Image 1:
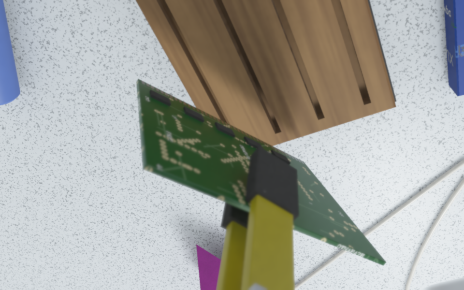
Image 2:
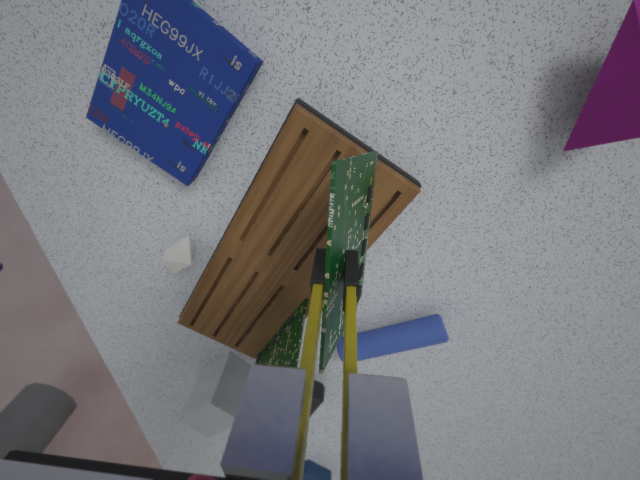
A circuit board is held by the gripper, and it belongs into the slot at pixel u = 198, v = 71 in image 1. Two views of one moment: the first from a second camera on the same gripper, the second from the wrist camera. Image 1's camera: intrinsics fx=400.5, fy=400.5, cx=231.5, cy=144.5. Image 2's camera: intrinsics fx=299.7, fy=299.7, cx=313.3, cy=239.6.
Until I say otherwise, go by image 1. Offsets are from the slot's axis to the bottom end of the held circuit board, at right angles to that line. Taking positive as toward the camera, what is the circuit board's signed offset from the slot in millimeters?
-10.8 mm

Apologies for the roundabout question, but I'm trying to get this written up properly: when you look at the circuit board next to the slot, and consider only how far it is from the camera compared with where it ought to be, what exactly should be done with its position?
Move it closer to the camera

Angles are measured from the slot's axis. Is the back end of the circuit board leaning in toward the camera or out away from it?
toward

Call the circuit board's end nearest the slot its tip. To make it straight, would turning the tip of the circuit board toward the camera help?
Yes

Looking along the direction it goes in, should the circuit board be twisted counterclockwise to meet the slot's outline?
No.

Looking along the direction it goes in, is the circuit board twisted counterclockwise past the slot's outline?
Yes.

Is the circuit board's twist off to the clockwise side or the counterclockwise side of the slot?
counterclockwise

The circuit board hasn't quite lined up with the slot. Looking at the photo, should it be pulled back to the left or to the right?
It should be pulled back to the left.

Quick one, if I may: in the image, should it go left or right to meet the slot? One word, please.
left

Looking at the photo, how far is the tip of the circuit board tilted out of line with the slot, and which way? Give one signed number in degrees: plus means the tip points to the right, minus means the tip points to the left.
-16°

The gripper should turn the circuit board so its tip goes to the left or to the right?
So the tip goes to the right.
